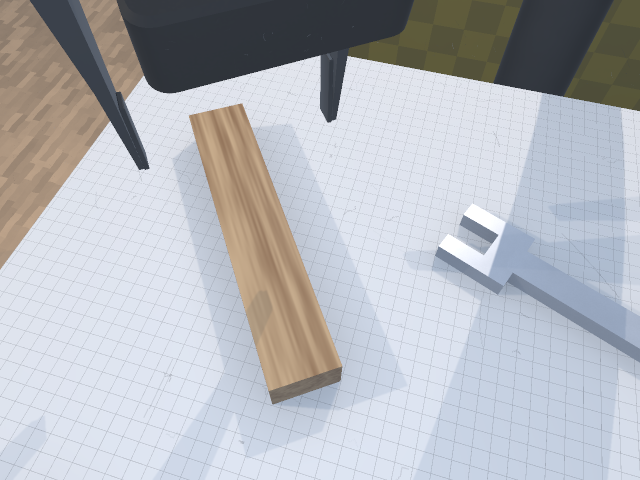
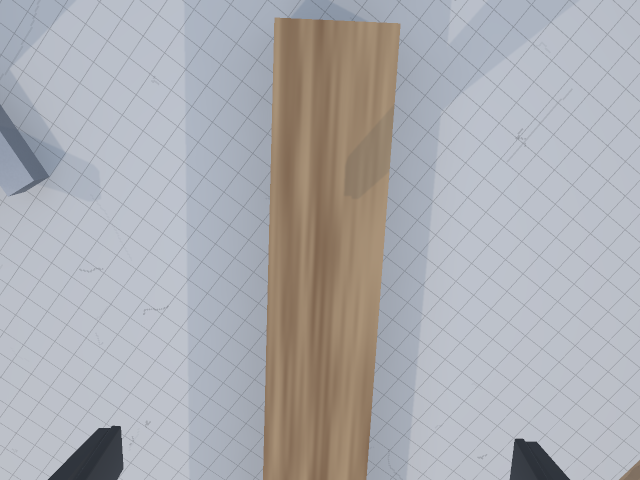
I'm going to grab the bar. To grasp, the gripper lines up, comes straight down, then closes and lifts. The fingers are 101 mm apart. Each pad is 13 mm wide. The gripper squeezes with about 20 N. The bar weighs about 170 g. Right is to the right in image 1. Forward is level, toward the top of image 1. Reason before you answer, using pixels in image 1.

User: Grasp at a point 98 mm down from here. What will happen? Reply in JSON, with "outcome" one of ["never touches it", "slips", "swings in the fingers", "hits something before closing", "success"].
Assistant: Open fingertips: (187, 255) and (322, 216)
Their height above the table: 8 mm
Way in: clear.
The fingers overlap it by 20 mm from their tips.
Width at the pads: 43 mm
Once gripped, the pads press on it head-on.
Weight: about 170 g
Center of mass: (255, 231), 1 mm horizontally from the middle of where it's gripped
The pads can hold that.
Answer: {"outcome": "success"}
